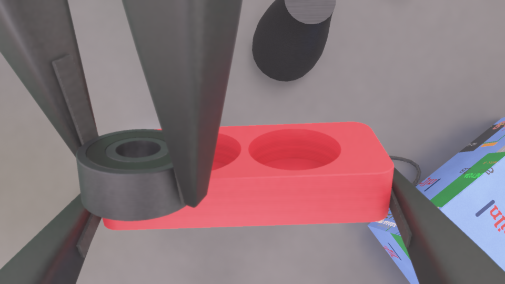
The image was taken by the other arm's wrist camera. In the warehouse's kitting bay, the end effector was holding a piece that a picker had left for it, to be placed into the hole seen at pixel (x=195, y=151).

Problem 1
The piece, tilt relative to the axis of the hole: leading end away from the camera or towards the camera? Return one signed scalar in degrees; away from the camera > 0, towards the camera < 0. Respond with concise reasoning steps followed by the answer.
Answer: Leading end at [141, 190]
10 mm back along its center line: [139, 159]
If it were straight, that would be at [135, 160]
The difference has a component of 0.7 px away from the camera
At about 1.58 px/mm, that's 0.7 / 1.58 = 0.4 mm
Its rear end leans asin(0.4 / 10) = 2° that way, so its leading end points towards the camera
=> -2
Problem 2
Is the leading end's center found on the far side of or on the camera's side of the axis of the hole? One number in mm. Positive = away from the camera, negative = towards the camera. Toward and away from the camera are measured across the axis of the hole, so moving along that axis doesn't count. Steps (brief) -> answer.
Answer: Leading end at [141, 190], hole at [195, 151]
Gap along the axis ≈ 2.8 mm
Pushed straight in, it lands at [142, 198]
Its miss has a component of 38.3 px towards the camera
Scale that way ≈ 1.45 px/mm
Offset = 38.3 / 1.45 = 26.4 mm
=> -26.4
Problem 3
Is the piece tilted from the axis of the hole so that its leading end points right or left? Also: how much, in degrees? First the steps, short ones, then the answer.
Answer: Leading end at [141, 190]
10 mm back along its center line: [139, 159]
If it were straight, that would be at [135, 160]
The difference has a component of 3.7 px right
At about 3.62 px/mm, that's 3.7 / 3.62 = 1.0 mm
Its rear end leans asin(1.0 / 10) = 6° that way, so its leading end points left
=> left, 6°
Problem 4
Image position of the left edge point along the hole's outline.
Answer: [148, 157]
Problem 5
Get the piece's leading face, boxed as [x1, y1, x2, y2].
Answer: [81, 166, 196, 221]
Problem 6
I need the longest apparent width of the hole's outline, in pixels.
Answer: 93 px
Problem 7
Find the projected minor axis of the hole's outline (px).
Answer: 41 px
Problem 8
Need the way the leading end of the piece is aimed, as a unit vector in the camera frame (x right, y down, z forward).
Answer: [-0.05, 0.93, 0.37]
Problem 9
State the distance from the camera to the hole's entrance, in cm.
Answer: 15.1 cm
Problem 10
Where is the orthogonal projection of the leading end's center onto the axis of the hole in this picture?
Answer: [194, 144]
